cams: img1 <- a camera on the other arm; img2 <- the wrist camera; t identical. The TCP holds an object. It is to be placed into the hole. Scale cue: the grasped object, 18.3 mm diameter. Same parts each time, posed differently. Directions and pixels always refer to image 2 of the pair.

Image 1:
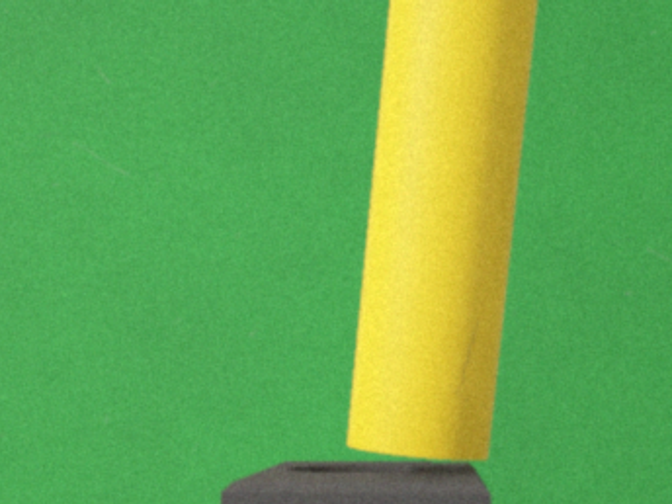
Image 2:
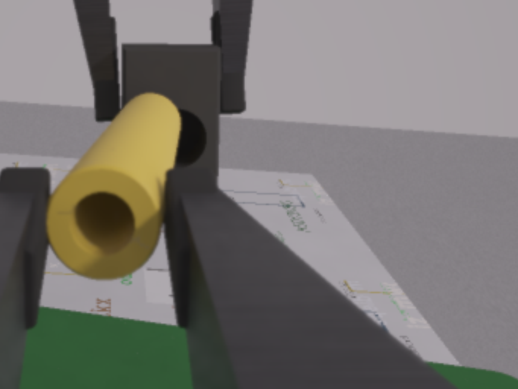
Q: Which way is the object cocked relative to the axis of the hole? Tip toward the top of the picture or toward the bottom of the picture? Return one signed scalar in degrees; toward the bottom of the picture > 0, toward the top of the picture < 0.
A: 2
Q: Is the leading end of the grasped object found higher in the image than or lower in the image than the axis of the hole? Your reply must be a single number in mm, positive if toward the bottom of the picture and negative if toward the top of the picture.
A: -5
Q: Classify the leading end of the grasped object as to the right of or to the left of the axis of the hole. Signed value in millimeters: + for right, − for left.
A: -8

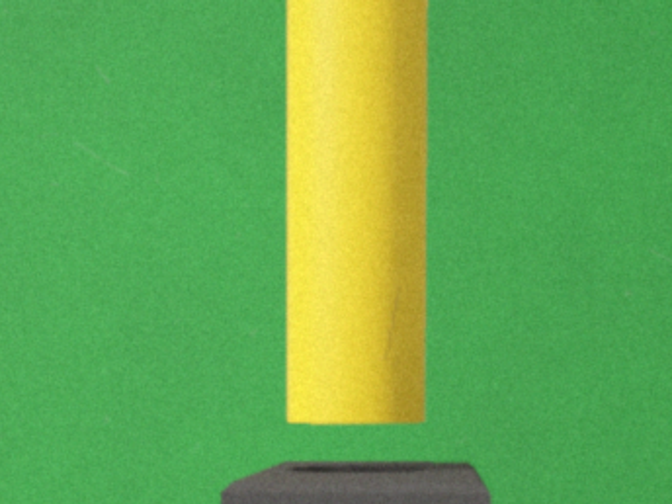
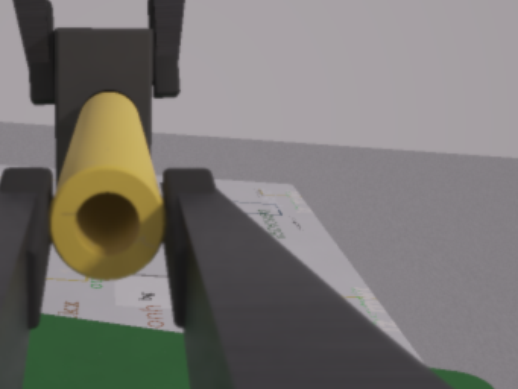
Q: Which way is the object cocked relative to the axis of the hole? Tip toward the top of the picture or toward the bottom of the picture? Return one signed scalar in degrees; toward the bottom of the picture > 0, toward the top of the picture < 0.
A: 0
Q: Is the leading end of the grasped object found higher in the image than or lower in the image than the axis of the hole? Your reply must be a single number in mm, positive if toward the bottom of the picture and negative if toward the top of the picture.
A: 0
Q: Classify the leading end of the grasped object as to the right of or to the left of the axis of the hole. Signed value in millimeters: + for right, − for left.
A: 0

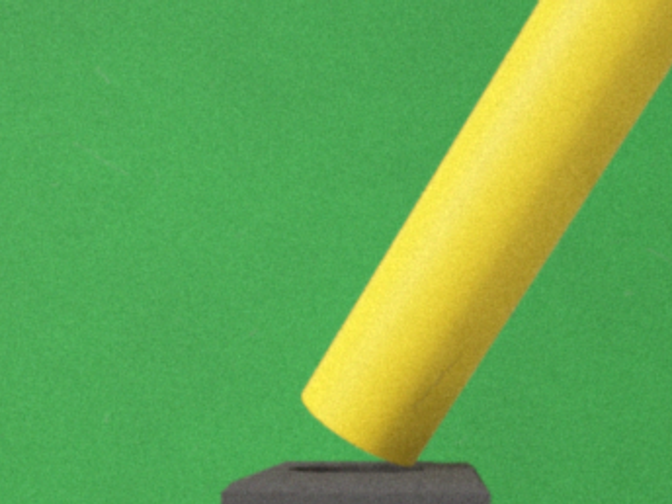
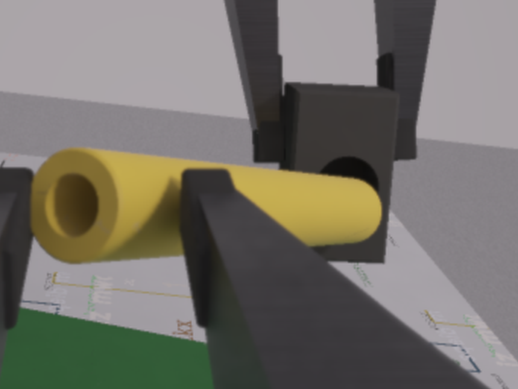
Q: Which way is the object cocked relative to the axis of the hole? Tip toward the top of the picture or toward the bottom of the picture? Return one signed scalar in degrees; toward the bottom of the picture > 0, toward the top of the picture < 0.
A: 12
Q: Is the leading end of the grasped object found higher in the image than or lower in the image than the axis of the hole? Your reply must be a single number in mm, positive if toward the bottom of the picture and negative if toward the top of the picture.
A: 5
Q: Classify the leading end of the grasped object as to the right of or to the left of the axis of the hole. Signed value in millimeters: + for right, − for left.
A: 0

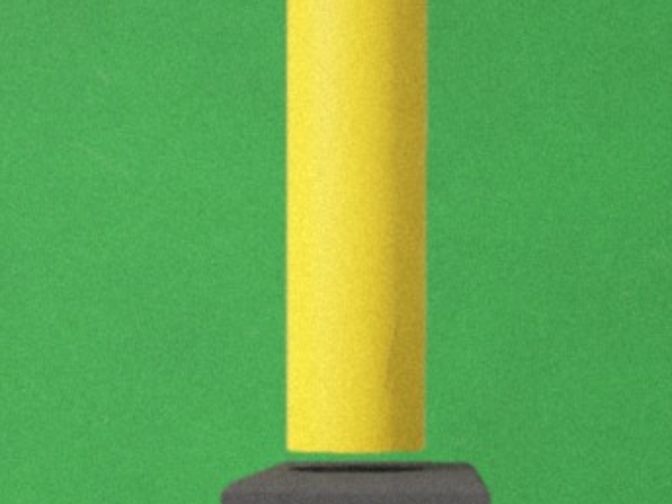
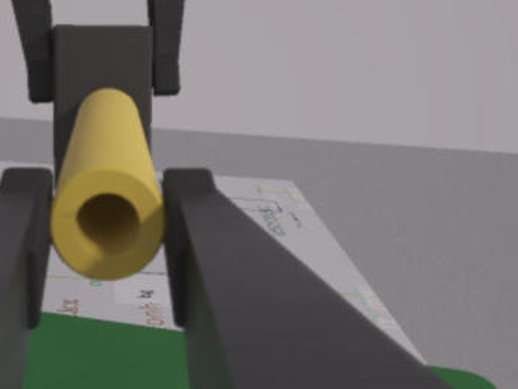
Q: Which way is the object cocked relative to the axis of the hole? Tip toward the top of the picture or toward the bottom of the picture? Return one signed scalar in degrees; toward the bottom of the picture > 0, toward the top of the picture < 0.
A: 0
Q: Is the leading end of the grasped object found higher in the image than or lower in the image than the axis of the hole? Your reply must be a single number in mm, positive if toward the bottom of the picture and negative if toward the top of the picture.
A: 0
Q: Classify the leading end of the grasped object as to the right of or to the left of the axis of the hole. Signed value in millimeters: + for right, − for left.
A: 0
